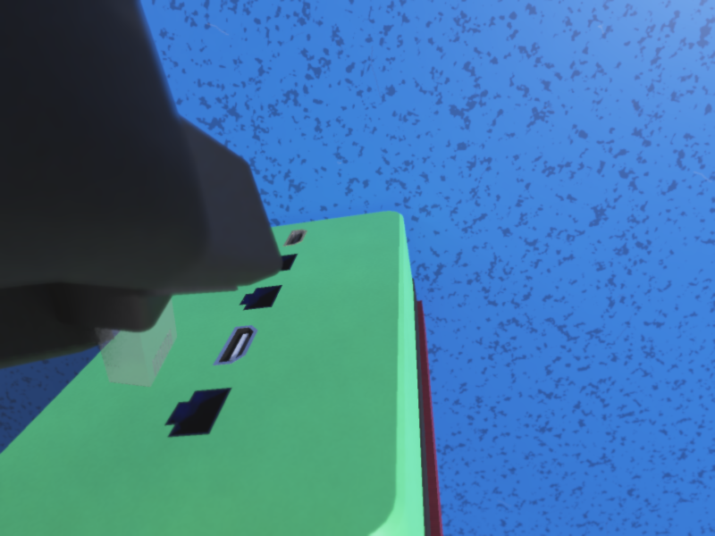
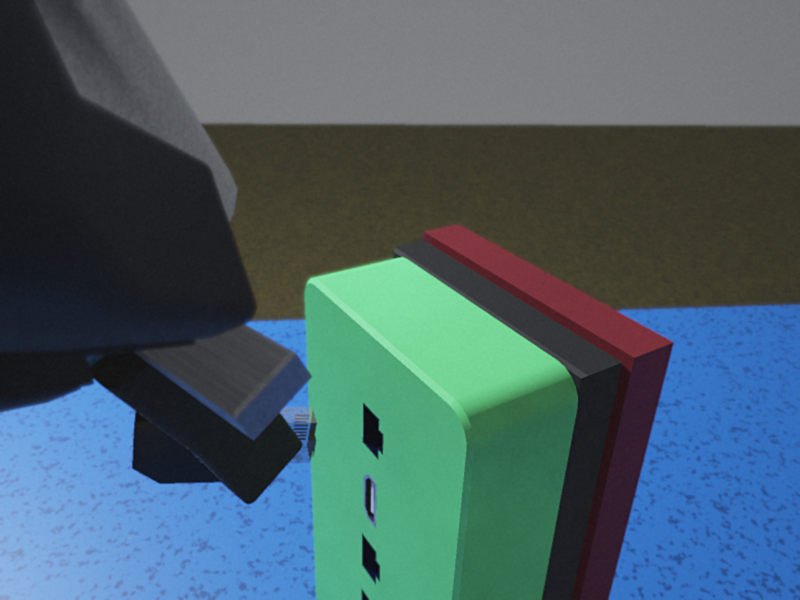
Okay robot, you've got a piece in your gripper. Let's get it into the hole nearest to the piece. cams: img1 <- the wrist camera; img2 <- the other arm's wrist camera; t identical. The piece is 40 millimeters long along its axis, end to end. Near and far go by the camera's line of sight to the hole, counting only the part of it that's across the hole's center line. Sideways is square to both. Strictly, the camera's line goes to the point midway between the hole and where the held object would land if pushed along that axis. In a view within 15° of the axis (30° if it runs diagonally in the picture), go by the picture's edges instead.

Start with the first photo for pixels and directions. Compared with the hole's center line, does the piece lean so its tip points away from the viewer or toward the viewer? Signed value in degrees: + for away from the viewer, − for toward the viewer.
+18
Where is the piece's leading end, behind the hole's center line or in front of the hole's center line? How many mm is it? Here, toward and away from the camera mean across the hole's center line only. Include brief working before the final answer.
The first photo: tip at (145,359), hole at (201,411)
The second photo: tip at (311,435), hole at (370,431)
Let g be the gap along the axis, d the offset away from the first photo's camera, and s the offset to the right in the first photo
s ≈ -5.4 mm
In the first photo it looks 11.8 mm out along the axis: 0.83 g + 0.56 d + 0.02 s = 11.8
In the second photo it looks -4.0 mm across the axis (down is positive): 0.99 d - 0.13 s = -4.0
Solving: g = 17.6 mm, d = -4.7 mm
Answer: 4.7 mm in front
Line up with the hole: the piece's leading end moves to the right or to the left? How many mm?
5.4 mm right
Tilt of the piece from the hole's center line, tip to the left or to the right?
left
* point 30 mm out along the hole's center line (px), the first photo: (148,274)
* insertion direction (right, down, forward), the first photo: [0.17, 0.90, 0.40]
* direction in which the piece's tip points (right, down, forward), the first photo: [-0.11, 0.81, 0.58]
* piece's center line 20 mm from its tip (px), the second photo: (227,435)
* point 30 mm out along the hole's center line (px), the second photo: (262,470)
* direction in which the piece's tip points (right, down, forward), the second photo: [0.94, 0.06, 0.32]
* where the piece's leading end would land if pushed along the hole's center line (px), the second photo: (374,412)
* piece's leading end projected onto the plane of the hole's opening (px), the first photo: (178,438)
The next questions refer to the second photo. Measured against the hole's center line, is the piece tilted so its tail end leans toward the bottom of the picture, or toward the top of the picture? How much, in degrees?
19° up
